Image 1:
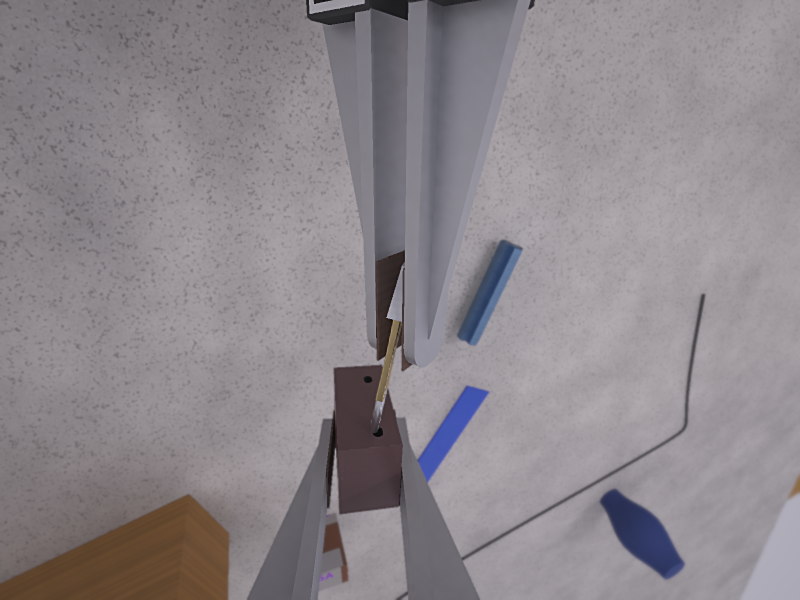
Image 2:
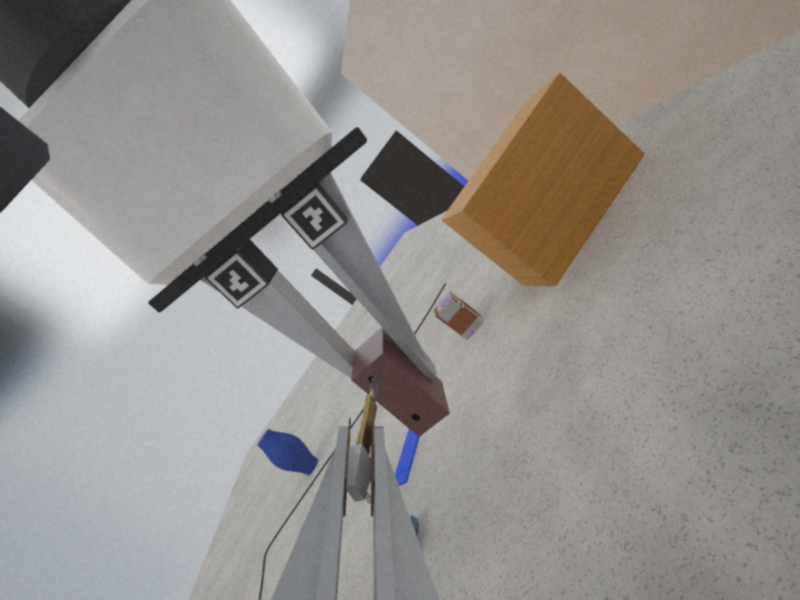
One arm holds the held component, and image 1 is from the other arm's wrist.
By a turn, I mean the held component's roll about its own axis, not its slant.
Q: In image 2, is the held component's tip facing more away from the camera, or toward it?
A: Away

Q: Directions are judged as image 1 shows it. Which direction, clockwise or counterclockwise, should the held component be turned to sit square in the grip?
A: Clockwise
